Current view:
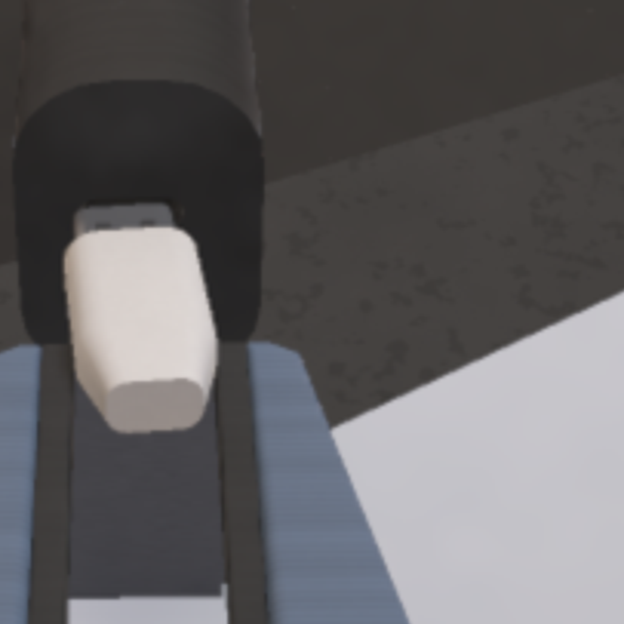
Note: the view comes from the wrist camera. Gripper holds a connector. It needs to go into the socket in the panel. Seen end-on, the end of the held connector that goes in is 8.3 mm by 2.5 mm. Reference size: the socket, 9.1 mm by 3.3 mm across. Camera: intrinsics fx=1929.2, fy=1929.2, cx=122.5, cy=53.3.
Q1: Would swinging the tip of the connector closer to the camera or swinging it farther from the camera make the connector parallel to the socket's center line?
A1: Closer
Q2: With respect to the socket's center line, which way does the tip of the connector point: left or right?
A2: Left
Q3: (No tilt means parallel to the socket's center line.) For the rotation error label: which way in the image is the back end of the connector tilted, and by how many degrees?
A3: Right, 5°
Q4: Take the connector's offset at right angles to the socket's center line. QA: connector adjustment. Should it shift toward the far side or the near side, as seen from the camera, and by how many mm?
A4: Far side, 3 mm
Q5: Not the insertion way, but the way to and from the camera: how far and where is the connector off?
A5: 3 mm too close to the camera
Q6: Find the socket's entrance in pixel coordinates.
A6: (132, 213)
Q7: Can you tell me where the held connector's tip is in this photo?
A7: (122, 217)
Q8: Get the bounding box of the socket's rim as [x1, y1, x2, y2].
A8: [80, 197, 183, 228]
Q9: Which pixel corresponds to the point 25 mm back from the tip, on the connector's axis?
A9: (153, 395)
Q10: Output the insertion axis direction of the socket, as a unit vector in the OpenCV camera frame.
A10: [0.00, -0.54, 0.84]
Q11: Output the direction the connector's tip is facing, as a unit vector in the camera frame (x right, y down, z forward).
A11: [-0.09, -0.44, 0.89]
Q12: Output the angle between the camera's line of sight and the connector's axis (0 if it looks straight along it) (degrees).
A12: 31°
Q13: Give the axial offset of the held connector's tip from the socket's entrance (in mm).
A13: 5 mm
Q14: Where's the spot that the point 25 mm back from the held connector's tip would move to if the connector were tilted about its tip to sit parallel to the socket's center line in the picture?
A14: (122, 425)
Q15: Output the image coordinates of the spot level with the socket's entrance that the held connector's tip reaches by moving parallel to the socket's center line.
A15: (122, 184)
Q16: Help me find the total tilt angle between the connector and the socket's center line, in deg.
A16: 8°
